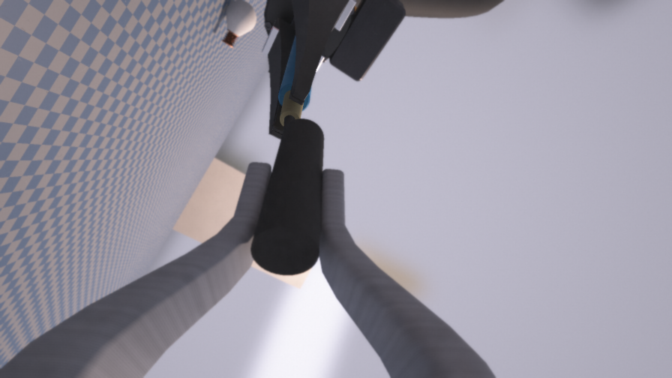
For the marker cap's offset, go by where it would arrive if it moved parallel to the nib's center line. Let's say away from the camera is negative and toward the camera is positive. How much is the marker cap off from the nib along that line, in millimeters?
+3.1 mm
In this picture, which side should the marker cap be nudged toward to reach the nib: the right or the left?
It should be nudged toward the left.
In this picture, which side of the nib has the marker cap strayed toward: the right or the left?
It has strayed toward the right.
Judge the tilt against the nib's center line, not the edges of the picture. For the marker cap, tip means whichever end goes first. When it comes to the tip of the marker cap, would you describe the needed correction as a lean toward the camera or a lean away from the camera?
Toward
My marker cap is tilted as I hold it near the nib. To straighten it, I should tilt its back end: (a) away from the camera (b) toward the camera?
a
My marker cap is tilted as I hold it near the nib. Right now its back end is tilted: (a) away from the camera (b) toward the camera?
b
